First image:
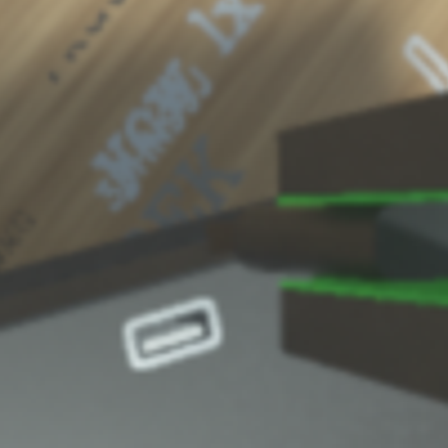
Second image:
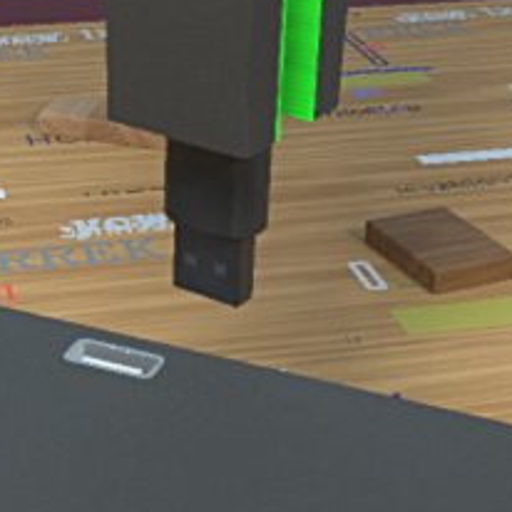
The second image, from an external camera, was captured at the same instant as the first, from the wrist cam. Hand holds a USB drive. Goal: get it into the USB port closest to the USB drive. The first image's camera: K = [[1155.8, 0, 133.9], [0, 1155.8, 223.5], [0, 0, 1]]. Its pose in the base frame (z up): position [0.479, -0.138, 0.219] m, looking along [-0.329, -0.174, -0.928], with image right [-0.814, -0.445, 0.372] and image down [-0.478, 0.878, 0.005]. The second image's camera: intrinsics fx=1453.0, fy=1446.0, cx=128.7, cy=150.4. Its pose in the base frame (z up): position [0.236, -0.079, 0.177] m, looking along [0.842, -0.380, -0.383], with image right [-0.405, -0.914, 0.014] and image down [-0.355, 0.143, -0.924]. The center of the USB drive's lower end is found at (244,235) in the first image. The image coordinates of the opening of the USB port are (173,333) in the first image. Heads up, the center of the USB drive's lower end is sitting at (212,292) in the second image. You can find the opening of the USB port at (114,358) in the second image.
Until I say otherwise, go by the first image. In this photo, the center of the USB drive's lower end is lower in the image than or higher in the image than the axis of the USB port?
Higher

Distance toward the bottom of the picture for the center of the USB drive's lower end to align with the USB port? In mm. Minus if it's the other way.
15

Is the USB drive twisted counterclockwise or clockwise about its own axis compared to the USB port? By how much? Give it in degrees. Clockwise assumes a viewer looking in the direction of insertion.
12° clockwise

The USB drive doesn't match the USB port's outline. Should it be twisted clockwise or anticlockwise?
anticlockwise

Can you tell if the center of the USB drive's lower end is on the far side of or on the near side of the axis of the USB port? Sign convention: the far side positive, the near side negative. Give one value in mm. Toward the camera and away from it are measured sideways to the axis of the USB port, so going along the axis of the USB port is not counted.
6

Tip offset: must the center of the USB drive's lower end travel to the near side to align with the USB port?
Yes
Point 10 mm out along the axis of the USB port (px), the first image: (202,340)
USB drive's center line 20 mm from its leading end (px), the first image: (316,237)
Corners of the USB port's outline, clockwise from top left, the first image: (130,328), (207,305), (214,338), (138,362)
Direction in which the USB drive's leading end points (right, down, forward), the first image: [-0.37, 0.00, 0.93]
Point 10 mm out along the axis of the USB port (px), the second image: (114,299)
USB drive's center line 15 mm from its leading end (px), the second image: (215,203)
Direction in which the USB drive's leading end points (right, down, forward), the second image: [-0.01, 0.92, 0.38]
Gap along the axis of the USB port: 8 mm
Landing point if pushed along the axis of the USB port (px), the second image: (210,336)
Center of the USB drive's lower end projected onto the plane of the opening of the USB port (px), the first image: (220,234)
